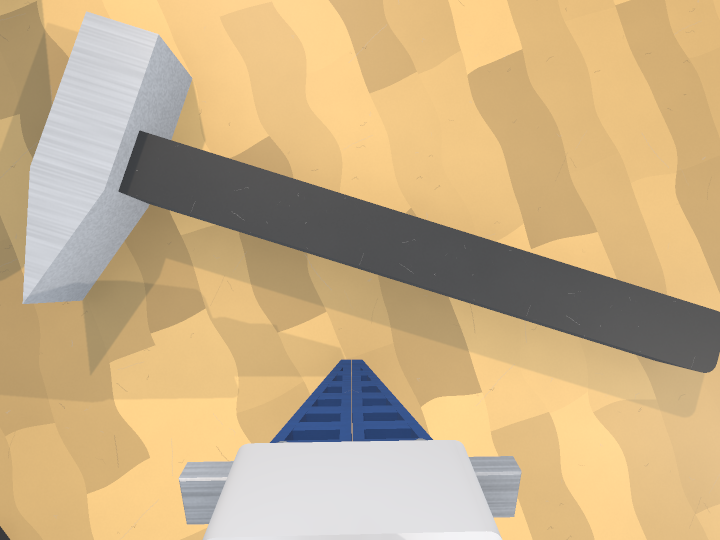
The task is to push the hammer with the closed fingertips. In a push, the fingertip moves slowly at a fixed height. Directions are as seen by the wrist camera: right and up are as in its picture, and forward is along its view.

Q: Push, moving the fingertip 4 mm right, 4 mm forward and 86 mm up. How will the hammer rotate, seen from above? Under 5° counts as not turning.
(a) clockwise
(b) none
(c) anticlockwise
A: c

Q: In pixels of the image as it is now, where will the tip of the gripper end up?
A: [361, 169]

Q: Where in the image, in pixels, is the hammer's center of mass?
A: [150, 162]

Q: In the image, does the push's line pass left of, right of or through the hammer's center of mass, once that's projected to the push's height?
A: Right of it
